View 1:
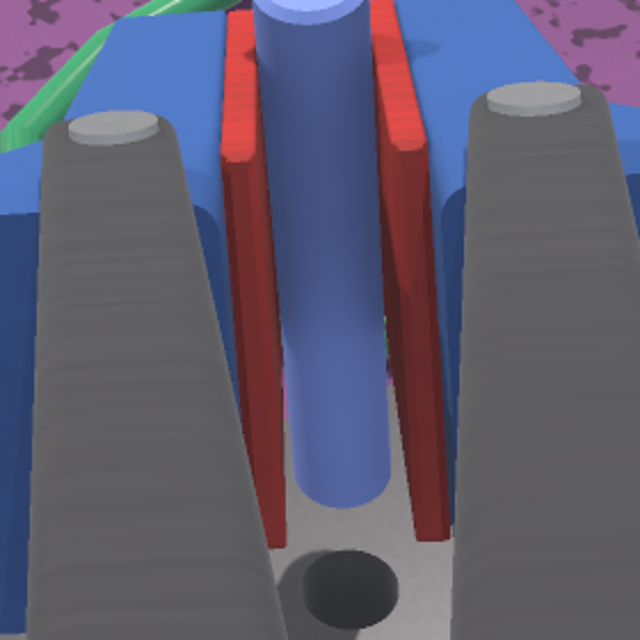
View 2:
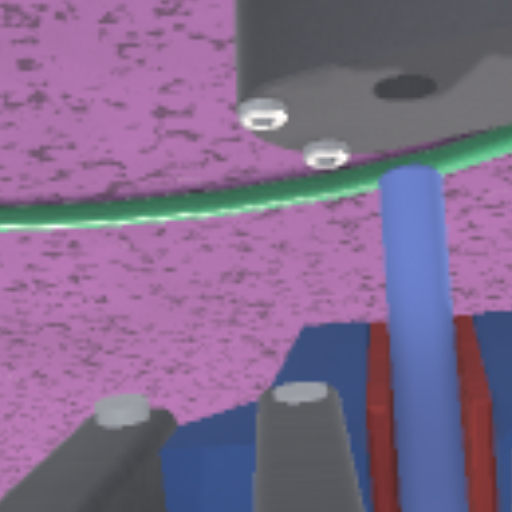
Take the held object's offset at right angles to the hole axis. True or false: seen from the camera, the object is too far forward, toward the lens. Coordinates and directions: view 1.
False
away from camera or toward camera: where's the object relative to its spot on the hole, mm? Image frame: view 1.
away from camera, 4 mm
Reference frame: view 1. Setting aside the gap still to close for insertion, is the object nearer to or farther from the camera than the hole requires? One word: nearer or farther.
farther
